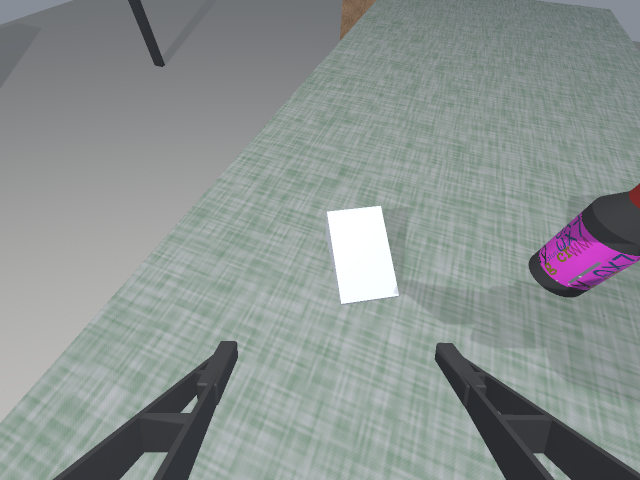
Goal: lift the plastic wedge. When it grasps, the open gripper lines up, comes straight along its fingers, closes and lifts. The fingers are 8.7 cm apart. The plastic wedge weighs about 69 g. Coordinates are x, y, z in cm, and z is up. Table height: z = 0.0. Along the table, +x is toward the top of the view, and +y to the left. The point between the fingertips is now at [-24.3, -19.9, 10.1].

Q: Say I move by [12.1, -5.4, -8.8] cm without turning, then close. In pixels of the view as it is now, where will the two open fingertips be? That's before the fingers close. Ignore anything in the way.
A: [336, 243] and [429, 245]

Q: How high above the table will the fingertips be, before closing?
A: 1.3 cm

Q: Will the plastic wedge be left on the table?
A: Yes.

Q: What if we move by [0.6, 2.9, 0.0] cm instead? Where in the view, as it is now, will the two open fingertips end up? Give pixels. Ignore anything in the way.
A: [174, 336] and [367, 338]

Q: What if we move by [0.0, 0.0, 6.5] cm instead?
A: [184, 276] and [521, 280]

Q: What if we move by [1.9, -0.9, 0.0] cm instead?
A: [263, 309] and [444, 310]

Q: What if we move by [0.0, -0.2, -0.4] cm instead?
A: [243, 352] and [435, 353]

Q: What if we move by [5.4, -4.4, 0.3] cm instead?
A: [335, 246] and [493, 248]

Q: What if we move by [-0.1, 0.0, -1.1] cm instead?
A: [242, 358] and [427, 359]

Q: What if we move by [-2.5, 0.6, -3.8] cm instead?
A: [234, 424] and [410, 425]

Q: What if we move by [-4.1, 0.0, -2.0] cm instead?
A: [231, 465] and [441, 466]
